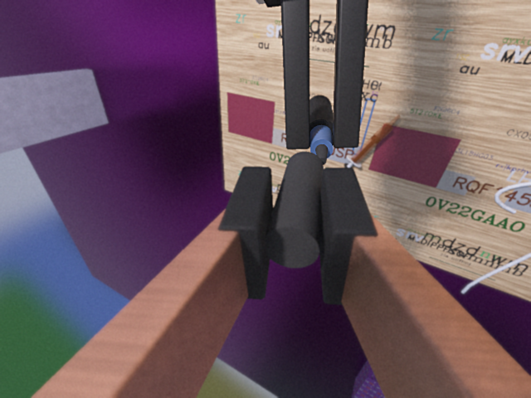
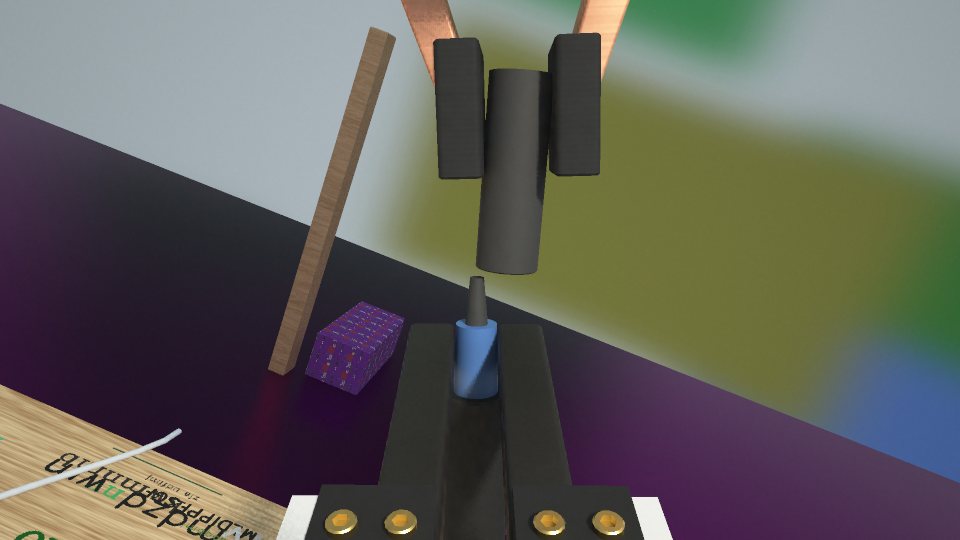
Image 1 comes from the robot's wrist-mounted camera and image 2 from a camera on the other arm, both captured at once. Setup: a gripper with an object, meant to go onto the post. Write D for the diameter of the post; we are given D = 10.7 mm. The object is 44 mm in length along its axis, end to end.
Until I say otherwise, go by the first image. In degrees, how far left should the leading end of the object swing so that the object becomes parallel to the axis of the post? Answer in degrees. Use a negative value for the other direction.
3.2
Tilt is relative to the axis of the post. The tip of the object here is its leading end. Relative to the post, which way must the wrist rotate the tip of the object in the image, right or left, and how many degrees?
Left, 3.2 degrees
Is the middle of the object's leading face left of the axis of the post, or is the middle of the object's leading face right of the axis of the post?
left
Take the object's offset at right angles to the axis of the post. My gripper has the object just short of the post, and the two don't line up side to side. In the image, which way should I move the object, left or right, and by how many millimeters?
Right, 6.8 mm
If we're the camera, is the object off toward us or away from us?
away from us
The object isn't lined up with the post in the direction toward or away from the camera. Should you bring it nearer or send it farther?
Nearer
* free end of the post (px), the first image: [322, 161]
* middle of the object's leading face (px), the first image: [304, 167]
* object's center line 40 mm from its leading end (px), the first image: [292, 238]
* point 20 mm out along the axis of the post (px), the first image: [324, 189]
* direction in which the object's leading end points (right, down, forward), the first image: [0.19, -0.55, 0.81]
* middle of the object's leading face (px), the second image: [506, 268]
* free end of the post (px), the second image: [477, 277]
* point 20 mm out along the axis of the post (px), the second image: [478, 189]
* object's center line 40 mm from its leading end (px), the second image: [520, 90]
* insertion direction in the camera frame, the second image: [-0.01, 0.98, 0.19]
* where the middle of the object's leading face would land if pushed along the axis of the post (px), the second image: [506, 276]
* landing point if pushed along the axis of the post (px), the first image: [305, 165]
